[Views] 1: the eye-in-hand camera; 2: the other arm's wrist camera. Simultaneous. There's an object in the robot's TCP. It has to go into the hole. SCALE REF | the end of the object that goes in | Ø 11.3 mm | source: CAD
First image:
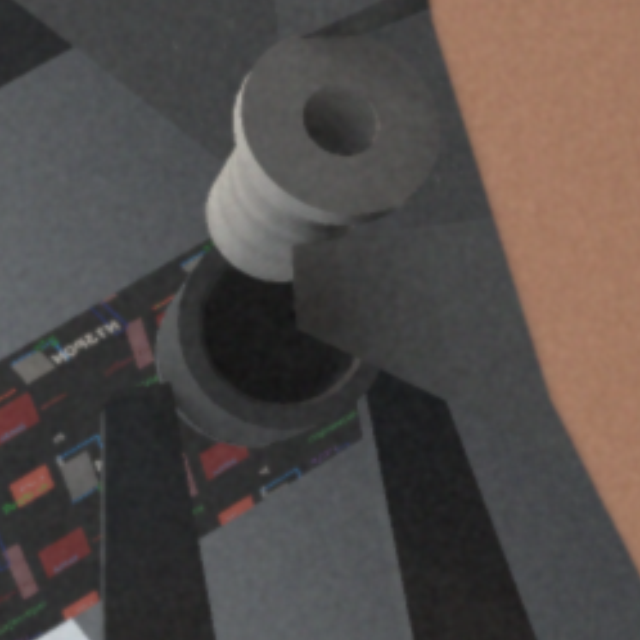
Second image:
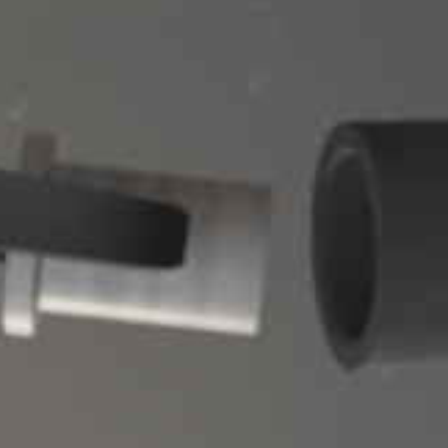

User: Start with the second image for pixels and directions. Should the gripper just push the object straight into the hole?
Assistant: No. Tilt the object's tail end 9° down in the image and 12° toward the camera, pivoting on its tip. Shift the object 9 mm toward the camera. Then slide it straight in.

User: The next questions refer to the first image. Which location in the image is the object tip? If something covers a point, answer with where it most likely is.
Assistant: (272, 218)

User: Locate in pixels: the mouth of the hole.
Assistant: (283, 324)

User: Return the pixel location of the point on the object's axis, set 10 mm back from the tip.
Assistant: (307, 168)

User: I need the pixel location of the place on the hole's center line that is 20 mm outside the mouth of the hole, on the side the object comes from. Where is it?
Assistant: (323, 289)

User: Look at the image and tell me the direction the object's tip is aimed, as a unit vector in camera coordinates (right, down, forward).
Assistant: [-0.14, 0.33, 0.93]

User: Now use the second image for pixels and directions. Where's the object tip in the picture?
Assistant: (262, 260)

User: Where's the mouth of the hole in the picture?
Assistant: (345, 247)

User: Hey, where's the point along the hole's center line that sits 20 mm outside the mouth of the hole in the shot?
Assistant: (70, 257)

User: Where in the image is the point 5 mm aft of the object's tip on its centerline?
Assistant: (196, 252)

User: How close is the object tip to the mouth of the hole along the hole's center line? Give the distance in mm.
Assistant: 4 mm

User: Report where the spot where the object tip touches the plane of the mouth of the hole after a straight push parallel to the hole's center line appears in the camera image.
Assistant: (312, 258)

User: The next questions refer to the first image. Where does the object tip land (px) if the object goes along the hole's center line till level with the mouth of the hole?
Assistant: (266, 226)
